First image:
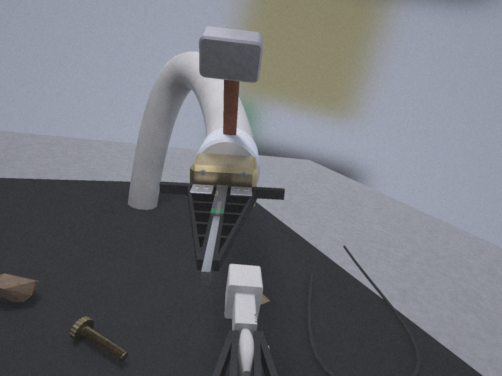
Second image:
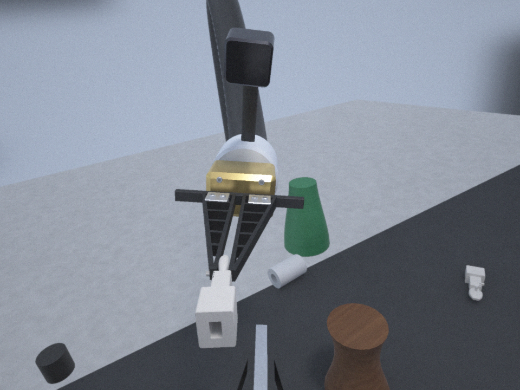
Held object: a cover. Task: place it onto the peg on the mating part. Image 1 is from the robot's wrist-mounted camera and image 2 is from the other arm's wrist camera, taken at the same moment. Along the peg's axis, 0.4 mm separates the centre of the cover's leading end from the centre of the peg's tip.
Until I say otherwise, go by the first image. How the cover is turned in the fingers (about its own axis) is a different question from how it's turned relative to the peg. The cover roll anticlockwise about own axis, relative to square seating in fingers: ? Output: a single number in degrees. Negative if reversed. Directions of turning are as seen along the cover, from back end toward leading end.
-5

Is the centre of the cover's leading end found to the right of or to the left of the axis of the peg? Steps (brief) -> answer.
Leading end at [242, 280], peg at [205, 278]
Gap along the axis ≈ 0.4 mm
Pushed straight on, it lands at [242, 280]
Its miss has a component of 37.1 px to the right
Scale that way ≈ 1.99 px/mm
Offset = 37.1 / 1.99 = 18.6 mm
Answer: right

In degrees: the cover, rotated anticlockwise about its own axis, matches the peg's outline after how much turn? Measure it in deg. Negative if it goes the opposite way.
4
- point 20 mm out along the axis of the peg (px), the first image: [200, 306]
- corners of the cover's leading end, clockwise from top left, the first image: [229, 263], [260, 265], [255, 296], [225, 294]
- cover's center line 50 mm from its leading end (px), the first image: [245, 370]
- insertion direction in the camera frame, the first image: [-0.01, -0.38, 0.93]
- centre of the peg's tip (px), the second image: [261, 332]
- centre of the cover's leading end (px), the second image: [215, 330]
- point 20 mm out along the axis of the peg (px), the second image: [261, 300]
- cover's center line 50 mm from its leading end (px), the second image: [225, 263]
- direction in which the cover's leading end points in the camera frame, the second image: [0.02, 0.37, -0.93]
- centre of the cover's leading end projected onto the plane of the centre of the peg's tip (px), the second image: [215, 330]

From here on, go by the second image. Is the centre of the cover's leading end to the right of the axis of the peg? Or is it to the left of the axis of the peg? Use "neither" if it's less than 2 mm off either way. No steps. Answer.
left

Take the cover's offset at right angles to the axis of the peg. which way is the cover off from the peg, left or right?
left
